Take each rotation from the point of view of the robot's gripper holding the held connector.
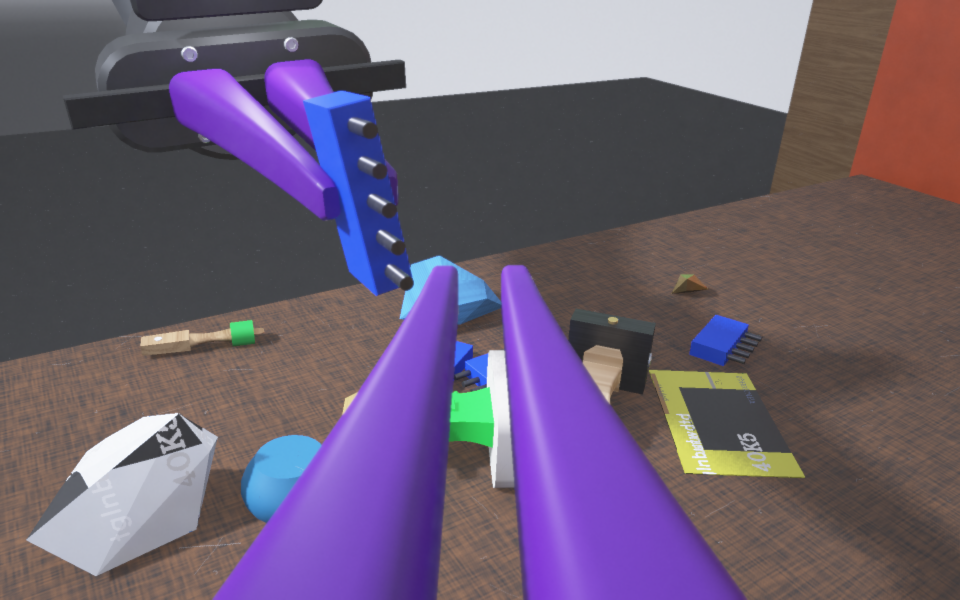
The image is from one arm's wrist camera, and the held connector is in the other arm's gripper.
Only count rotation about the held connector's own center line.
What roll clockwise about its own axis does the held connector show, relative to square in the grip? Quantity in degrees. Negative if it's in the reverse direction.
7
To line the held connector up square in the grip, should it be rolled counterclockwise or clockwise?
counterclockwise
